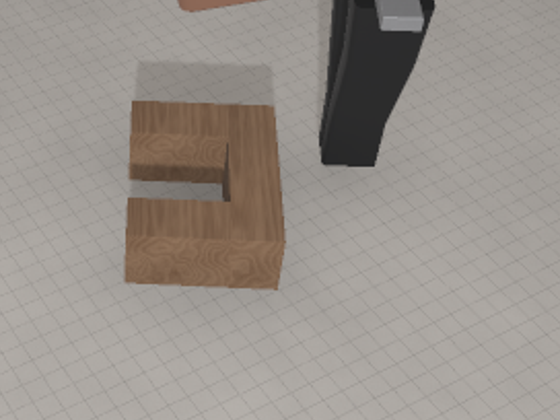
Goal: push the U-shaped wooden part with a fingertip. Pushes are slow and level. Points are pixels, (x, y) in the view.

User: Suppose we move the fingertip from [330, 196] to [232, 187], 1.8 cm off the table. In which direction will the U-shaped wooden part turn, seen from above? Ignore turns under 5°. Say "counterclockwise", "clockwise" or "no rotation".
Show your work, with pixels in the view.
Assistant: In the view, it goes mostly left.
The center of mass is at [213, 191]. Projected to the push's height, it's at [214, 185].
The push's line passes through the center of mass.
Pushing left, through the center of mass, slides it with almost no turn.
Answer: no rotation
